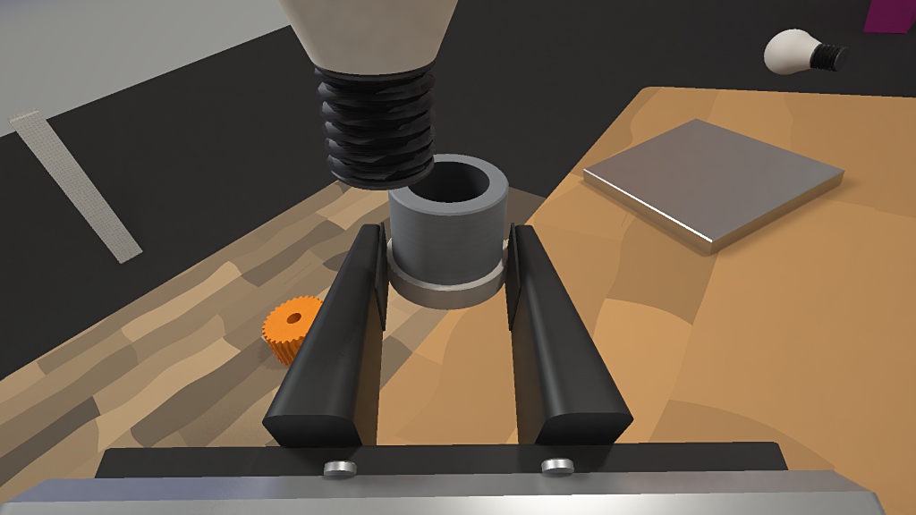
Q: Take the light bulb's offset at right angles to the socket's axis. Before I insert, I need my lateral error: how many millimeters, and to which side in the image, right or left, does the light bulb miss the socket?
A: 11.7 mm, left

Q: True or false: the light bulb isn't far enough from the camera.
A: True
